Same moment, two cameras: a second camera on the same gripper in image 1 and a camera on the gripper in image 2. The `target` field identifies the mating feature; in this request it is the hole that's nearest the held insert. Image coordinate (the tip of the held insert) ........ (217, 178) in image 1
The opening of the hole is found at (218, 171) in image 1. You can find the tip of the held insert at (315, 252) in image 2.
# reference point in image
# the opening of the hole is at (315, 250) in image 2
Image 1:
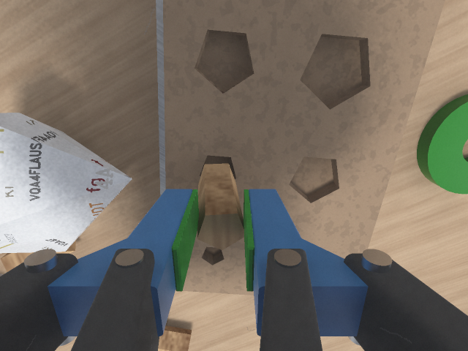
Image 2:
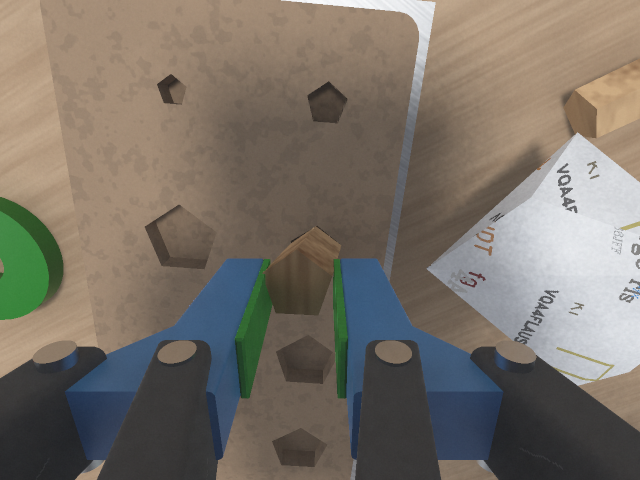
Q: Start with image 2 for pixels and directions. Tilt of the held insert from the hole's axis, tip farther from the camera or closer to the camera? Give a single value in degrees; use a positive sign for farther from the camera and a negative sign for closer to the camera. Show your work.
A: Tip at (315, 252)
20 mm back along its center line: (304, 272)
If it were straight, that would be at (313, 287)
The difference has a component of 12.8 px closer to the camera
At about 4.0 px/mm, that's 12.8 / 4.0 = 3.2 mm
Its tail end leans asin(3.2 / 20) = 9° that way, so its tip points farther from the camera
Answer: 9

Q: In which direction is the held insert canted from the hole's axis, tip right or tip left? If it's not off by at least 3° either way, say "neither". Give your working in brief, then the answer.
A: Tip at (315, 252)
20 mm back along its center line: (304, 272)
If it were straight, that would be at (313, 287)
The difference has a component of 10.4 px left
At about 4.47 px/mm, that's 10.4 / 4.47 = 2.3 mm
Its tail end leans asin(2.3 / 20) = 7° that way, so its tip points right
Answer: Right

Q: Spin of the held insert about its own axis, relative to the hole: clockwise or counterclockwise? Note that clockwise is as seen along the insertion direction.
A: Counterclockwise

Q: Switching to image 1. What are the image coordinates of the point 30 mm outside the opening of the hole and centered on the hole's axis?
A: (211, 207)

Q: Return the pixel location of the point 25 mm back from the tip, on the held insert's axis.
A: (221, 221)

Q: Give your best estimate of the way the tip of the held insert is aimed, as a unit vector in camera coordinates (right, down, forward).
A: [-0.11, -0.51, 0.85]

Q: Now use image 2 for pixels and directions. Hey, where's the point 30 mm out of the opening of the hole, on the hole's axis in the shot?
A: (312, 304)

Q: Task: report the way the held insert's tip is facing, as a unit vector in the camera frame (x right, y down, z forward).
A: [0.11, -0.21, 0.97]

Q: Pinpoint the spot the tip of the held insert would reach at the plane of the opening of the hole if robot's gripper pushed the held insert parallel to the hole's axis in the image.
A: (315, 247)

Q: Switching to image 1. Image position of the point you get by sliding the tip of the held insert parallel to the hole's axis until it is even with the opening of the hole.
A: (217, 174)

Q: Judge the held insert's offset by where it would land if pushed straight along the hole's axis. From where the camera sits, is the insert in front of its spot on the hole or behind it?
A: behind

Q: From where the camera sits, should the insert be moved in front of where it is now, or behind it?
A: in front

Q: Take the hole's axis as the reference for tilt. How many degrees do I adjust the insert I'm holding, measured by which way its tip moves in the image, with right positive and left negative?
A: 8°

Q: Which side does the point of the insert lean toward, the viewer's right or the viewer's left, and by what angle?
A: The viewer's left, 8°
